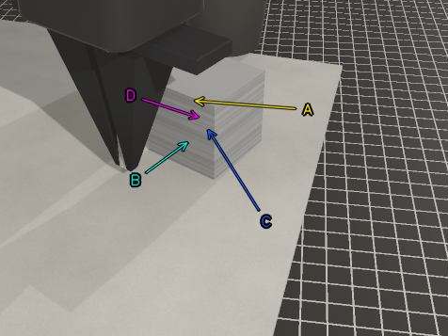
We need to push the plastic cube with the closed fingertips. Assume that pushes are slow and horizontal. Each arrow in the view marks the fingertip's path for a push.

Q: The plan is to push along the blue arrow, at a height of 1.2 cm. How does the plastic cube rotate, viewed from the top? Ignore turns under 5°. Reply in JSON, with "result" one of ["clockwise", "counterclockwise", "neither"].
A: {"result": "clockwise"}
